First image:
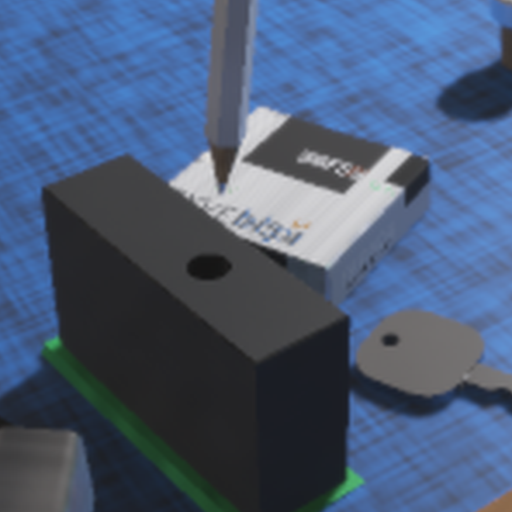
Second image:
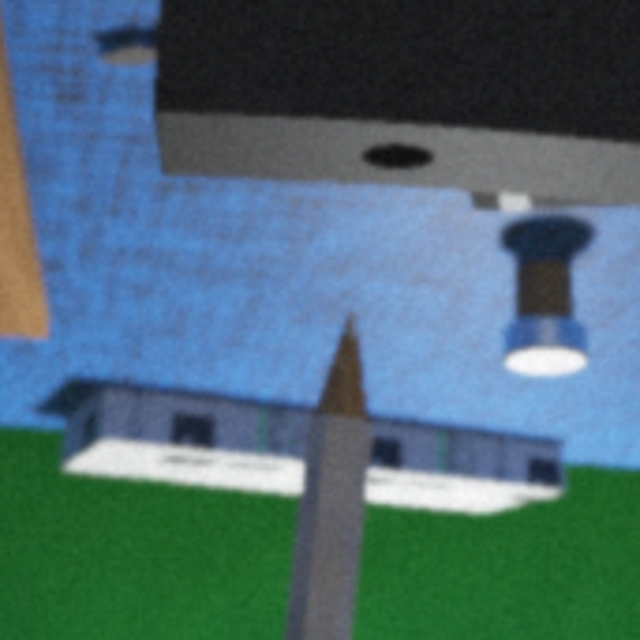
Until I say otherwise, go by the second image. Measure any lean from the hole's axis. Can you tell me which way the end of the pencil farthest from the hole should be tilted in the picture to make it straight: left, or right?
Right
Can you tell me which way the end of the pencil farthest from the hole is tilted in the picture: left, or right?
Left
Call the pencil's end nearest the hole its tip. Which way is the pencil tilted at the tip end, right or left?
Right
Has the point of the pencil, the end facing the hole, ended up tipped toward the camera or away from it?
Toward the camera
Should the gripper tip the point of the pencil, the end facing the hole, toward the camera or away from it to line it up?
Away from it
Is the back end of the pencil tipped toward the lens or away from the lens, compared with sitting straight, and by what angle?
Away from the lens, 3°
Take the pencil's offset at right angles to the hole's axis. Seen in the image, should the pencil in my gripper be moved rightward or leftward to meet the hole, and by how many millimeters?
Rightward, 4.9 mm
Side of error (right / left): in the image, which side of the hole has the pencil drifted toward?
Left
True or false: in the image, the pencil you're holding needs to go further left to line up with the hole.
False
